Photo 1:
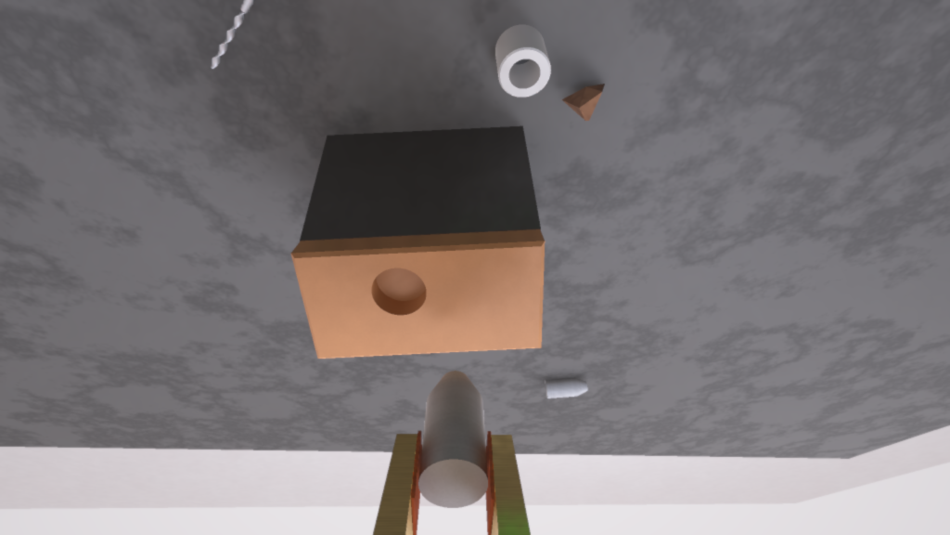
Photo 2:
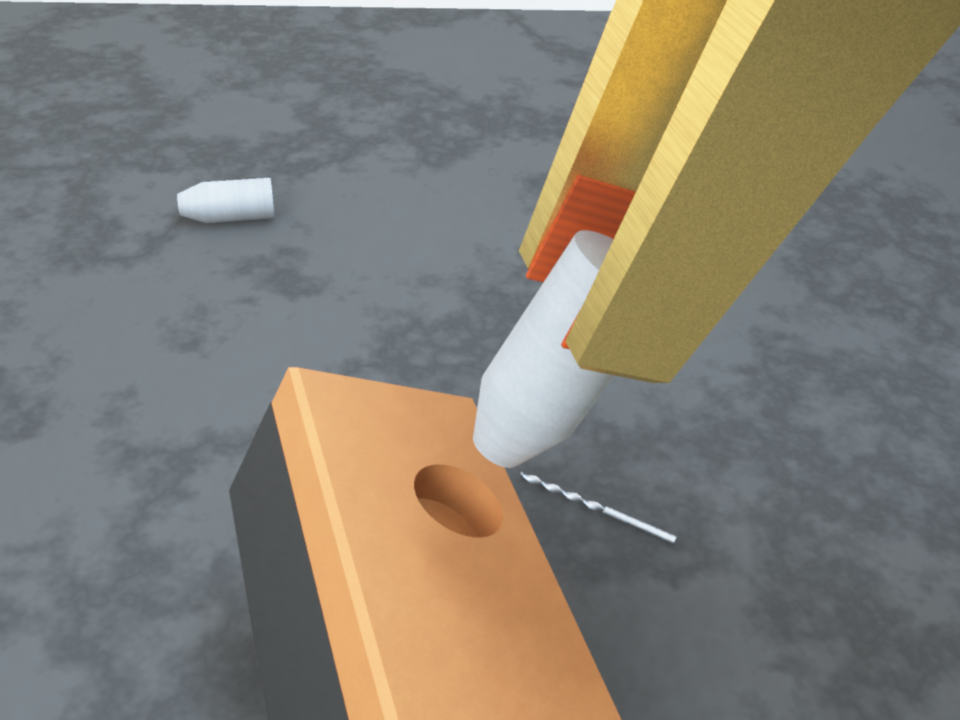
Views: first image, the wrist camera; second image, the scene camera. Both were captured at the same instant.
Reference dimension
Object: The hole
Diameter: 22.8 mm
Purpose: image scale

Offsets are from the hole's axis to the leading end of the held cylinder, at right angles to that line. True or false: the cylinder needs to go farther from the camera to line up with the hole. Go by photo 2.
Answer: True
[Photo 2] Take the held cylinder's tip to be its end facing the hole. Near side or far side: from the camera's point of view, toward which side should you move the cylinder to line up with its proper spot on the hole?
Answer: Far side
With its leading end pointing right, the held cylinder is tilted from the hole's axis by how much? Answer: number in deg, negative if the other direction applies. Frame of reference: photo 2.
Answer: -2
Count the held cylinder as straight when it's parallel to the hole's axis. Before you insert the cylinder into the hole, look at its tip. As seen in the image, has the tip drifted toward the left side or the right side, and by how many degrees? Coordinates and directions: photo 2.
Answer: The left side, 2 degrees
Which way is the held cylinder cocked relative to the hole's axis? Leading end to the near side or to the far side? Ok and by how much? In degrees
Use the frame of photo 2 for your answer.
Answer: 1° to the near side
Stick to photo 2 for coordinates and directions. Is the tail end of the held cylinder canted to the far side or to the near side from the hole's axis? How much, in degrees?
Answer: 1° to the far side
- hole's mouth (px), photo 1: (399, 292)
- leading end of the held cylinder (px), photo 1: (455, 381)
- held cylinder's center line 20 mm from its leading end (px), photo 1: (454, 422)
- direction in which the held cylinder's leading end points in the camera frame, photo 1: [-0.03, -0.42, 0.91]
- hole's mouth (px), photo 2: (459, 499)
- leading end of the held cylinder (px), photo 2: (496, 448)
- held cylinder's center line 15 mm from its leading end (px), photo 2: (537, 389)
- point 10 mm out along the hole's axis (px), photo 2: (478, 469)
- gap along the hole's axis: 35.5 mm
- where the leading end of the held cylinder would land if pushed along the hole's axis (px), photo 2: (417, 573)
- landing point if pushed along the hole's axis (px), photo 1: (456, 325)
